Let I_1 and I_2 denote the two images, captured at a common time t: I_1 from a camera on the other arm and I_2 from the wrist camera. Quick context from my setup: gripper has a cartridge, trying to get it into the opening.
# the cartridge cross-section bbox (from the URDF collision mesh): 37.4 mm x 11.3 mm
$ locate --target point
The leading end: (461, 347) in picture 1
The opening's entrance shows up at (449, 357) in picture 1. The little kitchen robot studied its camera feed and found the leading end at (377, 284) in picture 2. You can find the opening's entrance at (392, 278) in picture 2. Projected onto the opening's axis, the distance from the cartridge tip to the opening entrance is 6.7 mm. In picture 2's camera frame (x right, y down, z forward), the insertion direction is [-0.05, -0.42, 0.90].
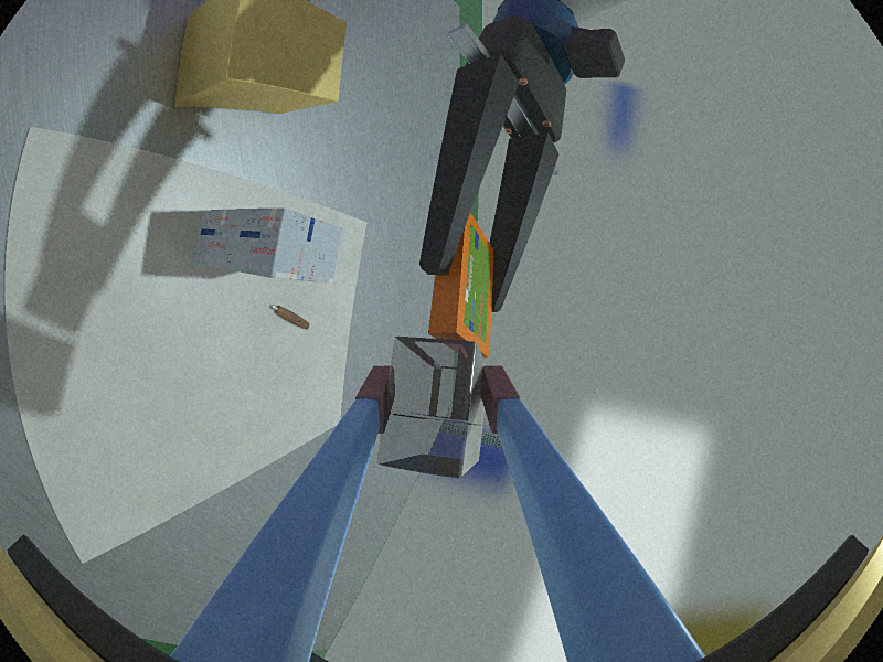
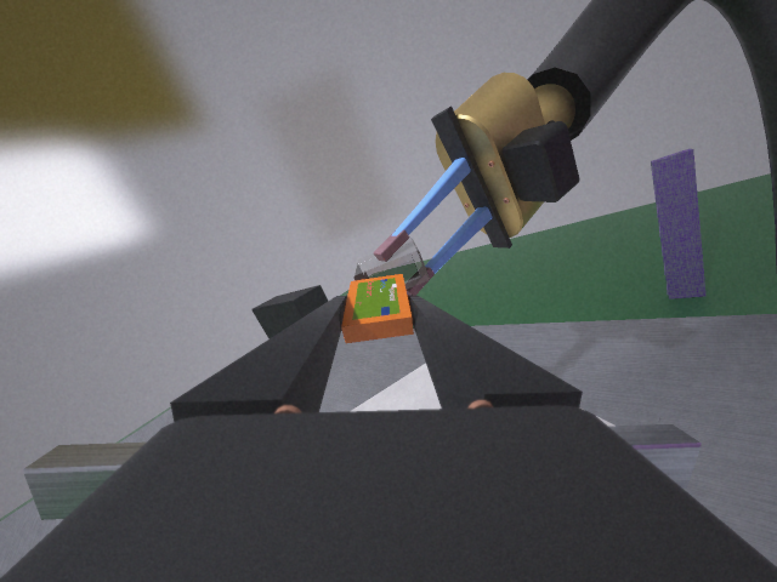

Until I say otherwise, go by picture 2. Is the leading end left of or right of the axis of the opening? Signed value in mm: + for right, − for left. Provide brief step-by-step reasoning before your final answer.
Leading end at (377, 284), opening at (392, 278)
Gap along the axis ≈ 6.7 mm
Pushed straight in, it lands at (377, 280)
Its miss has a component of 14.5 px left
Scale that way ≈ 1.34 px/mm
Offset = 14.5 / 1.34 = 10.8 mm
=> -10.8

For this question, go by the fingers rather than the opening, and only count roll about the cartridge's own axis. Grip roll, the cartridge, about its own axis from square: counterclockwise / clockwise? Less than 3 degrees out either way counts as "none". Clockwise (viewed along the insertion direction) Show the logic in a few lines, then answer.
Across its leading end, its midline runs from (352, 288) to (403, 280)
Square in the fingers, that would run from (351, 284) to (403, 284)
So it's rolled about 9° counterclockwise
=> counterclockwise

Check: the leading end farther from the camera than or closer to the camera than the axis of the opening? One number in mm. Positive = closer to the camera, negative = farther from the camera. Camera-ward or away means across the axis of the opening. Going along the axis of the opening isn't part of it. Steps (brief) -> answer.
Picture 2: leading end at (377, 284), opening at (392, 278)
Picture 1: leading end at (461, 347), opening at (449, 357)
Let g be the gap along the axis, d the offset away from picture 2's camera, and s the offset to the right in picture 2
s ≈ -10.8 mm
In picture 2 it looks 2.8 mm out along the axis: 0.38 g + 0.92 d + 0.07 s = 2.8
In picture 1 it looks 4.6 mm out along the axis: 0.98 g - 0.1 d + 0.17 s = 4.6
Solving: g = 6.7 mm, d = 1.1 mm
=> -1.1

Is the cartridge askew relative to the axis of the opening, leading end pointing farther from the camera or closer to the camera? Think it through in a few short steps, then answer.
If it were straight, the cartridge would be seen about 24° from end-on
It's seen about 26° from end-on
Its rear end leans 26 - 24 = 2° farther from the camera, so its leading end points closer to the camera
=> closer

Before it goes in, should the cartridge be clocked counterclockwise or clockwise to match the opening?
counterclockwise

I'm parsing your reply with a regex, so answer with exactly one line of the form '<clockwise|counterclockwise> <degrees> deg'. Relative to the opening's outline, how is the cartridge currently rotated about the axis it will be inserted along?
clockwise 14 deg
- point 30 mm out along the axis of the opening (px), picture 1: (458, 283)
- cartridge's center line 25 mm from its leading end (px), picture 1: (466, 291)
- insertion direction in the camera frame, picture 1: [-0.12, 0.95, -0.28]
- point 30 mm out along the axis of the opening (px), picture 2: (394, 296)
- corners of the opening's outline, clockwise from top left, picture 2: (363, 280), (413, 260), (420, 276), (371, 295)
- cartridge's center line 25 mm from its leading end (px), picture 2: (377, 301)
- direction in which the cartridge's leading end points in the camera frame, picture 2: [-0.04, -0.46, 0.89]
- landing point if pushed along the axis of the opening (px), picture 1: (460, 363)
